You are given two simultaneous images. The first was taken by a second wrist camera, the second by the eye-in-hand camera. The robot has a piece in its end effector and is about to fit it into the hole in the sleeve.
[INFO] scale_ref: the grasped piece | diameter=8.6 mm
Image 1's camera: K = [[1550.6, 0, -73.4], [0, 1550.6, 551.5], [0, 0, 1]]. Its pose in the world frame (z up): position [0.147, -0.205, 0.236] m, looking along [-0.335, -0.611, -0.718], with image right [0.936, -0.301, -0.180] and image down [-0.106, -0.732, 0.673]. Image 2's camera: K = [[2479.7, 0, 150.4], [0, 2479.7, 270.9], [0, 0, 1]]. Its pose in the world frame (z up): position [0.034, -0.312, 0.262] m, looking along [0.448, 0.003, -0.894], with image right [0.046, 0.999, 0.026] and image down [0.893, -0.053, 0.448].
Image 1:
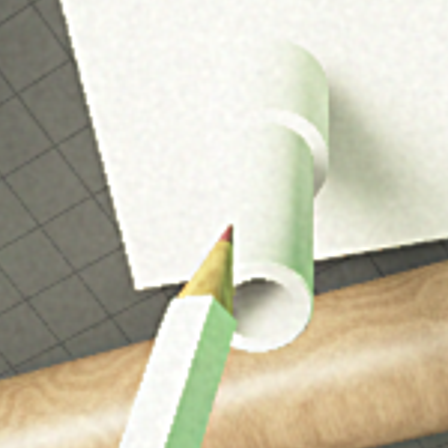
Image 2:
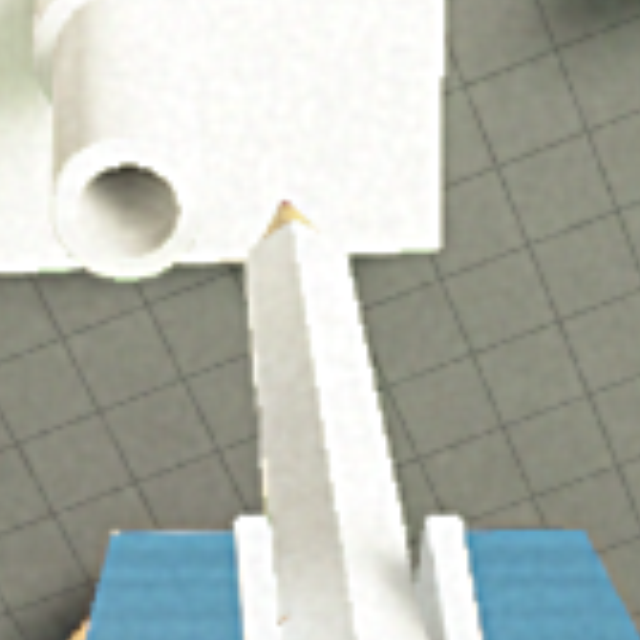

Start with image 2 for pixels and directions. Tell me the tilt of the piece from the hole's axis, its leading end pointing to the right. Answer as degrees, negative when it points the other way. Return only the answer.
+1
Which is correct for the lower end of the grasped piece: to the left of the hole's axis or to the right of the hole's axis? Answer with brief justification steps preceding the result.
Leading end at (284, 203), hole at (127, 211)
Gap along the axis ≈ 1.9 mm
Pushed straight in, it lands at (282, 193)
Its miss has a component of 156.0 px to the right
Scale that way ≈ 11.75 px/mm
Offset = 156.0 / 11.75 = 13.3 mm
So: right
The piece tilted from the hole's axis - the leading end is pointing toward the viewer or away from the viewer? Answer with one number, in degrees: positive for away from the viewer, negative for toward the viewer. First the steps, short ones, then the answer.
If it were straight, the piece would be seen about 25° from end-on
It's seen about 17° from end-on
Its tail end leans 25 - 17 = 8° toward the viewer, so its leading end points away from the viewer
So: +8
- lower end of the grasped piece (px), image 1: (230, 226)
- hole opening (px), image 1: (258, 309)
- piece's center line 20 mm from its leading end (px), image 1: (197, 329)
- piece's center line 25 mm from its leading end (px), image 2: (298, 298)
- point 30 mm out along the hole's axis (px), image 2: (134, 383)
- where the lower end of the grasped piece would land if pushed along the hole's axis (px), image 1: (231, 218)
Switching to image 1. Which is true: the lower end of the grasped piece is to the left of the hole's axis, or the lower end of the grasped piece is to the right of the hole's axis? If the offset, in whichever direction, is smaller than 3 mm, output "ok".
left
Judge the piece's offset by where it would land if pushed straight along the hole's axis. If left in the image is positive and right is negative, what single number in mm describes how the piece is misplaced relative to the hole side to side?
+3.8 mm
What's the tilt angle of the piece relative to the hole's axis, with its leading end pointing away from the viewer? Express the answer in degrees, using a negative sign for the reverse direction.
-4
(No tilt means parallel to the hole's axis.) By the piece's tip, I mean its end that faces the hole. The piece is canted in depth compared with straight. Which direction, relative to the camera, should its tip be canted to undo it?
Away from the camera
